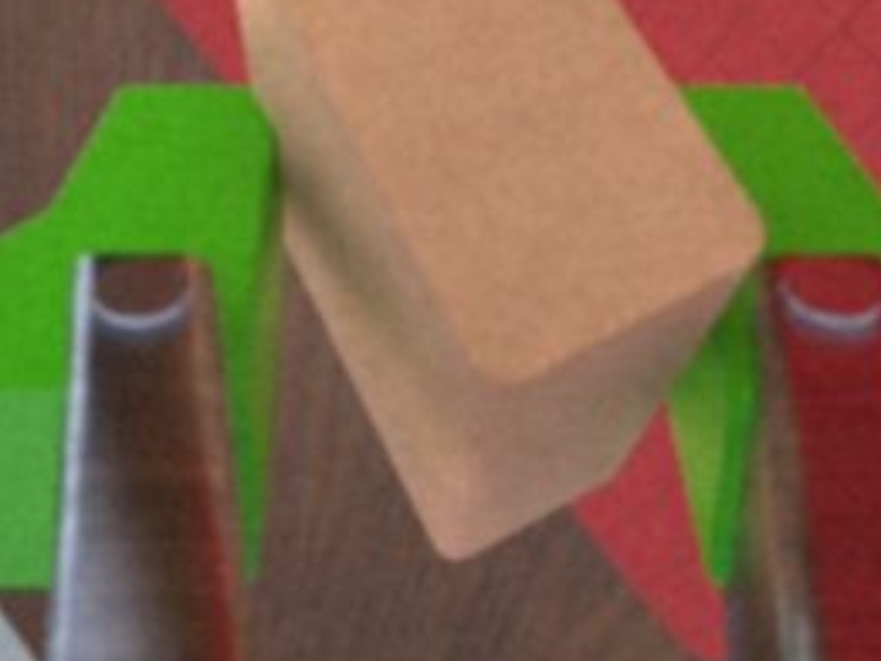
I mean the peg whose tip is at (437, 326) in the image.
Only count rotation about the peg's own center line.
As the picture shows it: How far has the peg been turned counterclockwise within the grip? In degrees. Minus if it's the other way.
27
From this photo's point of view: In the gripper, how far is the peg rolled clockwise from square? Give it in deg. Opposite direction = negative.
-27
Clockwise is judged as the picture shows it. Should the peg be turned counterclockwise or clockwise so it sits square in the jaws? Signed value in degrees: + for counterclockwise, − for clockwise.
-27
